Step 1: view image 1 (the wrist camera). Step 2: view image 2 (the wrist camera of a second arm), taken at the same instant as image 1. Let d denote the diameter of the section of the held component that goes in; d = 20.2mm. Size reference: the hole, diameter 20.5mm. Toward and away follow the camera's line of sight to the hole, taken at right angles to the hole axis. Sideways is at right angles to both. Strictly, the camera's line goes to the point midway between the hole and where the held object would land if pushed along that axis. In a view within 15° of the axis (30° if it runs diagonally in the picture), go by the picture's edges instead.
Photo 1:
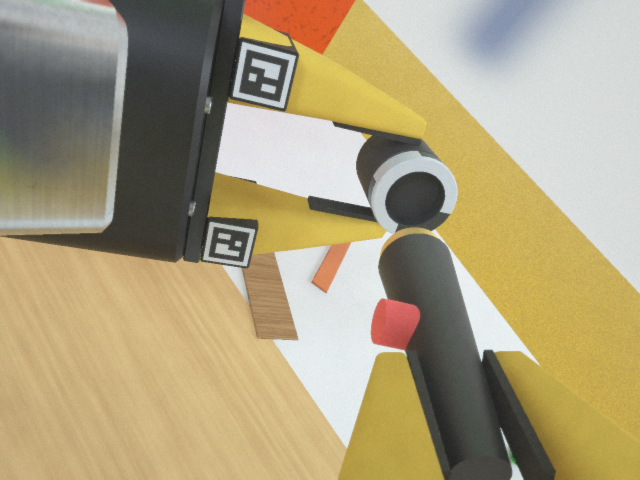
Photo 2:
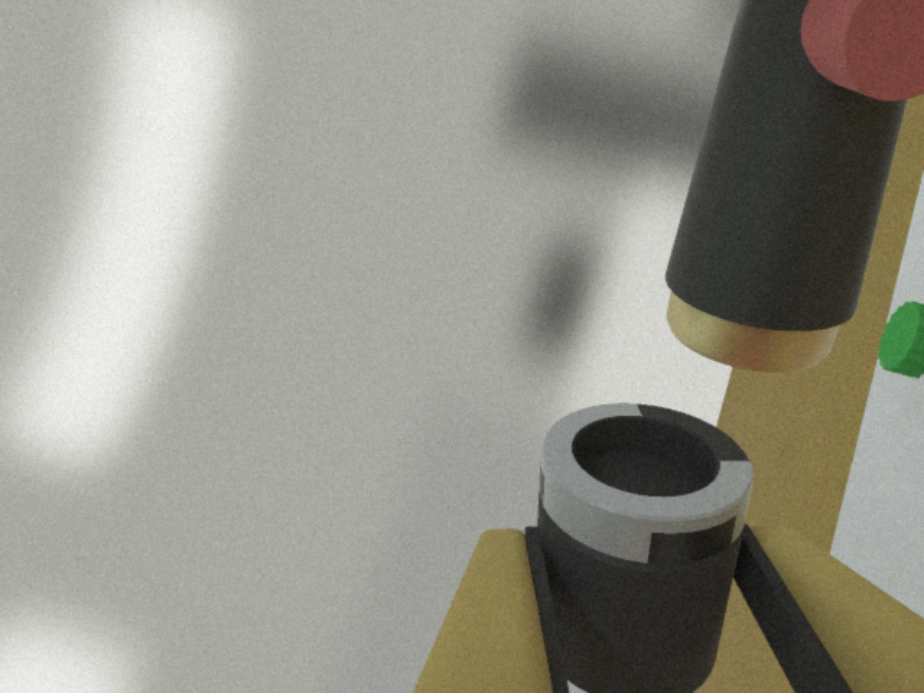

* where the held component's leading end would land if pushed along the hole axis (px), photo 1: (396, 223)
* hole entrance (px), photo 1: (415, 200)
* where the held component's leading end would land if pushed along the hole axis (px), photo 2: (721, 464)
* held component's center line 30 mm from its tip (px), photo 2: (808, 89)
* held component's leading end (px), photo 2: (745, 332)

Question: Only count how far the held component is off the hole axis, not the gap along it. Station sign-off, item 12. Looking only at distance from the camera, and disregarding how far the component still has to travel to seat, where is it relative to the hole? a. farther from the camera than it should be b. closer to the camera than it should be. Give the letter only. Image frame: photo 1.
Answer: a

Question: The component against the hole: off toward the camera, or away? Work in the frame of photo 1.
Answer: away

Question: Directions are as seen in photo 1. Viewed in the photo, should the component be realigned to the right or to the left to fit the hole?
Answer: Right

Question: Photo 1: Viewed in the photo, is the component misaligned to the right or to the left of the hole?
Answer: Left
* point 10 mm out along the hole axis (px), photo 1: (423, 213)

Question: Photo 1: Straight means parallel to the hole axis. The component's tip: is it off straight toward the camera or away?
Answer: Away, by 3°.

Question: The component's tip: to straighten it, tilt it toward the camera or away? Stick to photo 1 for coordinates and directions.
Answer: Toward, by 3°.

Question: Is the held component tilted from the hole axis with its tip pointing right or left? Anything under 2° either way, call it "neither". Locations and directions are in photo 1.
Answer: right
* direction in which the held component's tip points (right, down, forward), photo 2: [-0.02, 0.86, 0.51]
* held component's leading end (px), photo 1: (411, 254)
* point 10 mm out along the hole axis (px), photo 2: (651, 392)
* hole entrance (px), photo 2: (644, 452)
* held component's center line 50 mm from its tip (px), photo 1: (447, 370)

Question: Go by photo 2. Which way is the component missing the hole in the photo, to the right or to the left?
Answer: It's missing it to the right.

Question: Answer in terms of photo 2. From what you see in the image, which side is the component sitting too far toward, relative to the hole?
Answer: The right
